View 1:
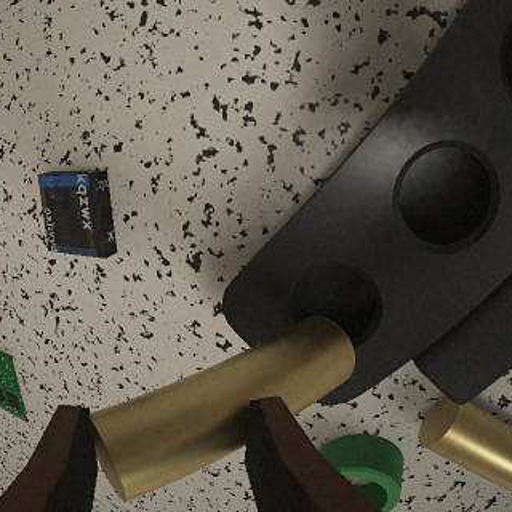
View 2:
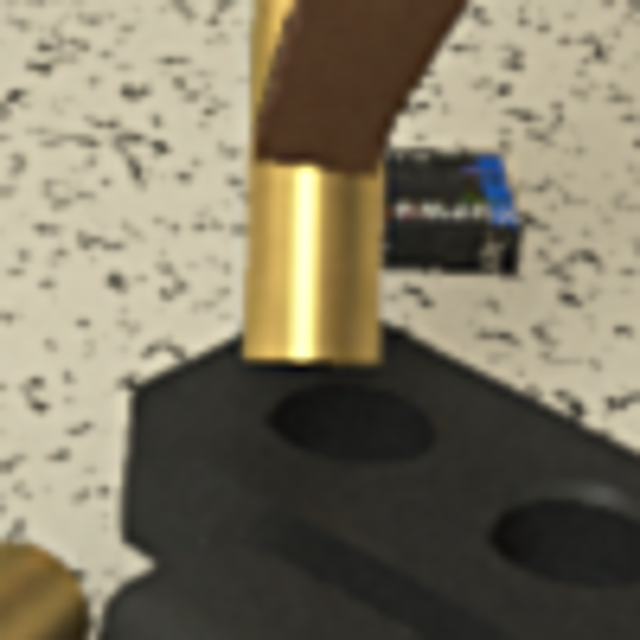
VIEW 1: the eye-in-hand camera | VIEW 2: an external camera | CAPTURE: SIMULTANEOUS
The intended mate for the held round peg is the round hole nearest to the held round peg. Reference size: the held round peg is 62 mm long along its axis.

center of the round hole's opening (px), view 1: [331, 310]
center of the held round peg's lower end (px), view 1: [325, 349]
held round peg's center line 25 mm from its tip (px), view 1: [252, 393]
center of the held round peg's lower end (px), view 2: [310, 362]
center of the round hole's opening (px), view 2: [355, 414]
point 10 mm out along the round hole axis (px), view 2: [362, 357]
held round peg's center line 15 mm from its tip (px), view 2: [313, 262]
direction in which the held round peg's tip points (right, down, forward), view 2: [-0.03, 1.00, -0.05]
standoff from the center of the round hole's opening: 8.6 mm
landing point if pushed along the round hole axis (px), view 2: [304, 411]
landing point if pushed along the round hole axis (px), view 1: [330, 333]

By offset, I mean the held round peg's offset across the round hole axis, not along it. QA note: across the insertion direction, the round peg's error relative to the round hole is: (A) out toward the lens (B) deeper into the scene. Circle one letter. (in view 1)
B

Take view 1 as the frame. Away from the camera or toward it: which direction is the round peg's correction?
Toward the camera.

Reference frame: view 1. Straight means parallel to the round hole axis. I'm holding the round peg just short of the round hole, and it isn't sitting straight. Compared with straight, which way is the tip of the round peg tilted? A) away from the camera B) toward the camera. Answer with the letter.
B

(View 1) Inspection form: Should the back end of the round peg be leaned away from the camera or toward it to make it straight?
The back end should be leaned 9° toward the camera.
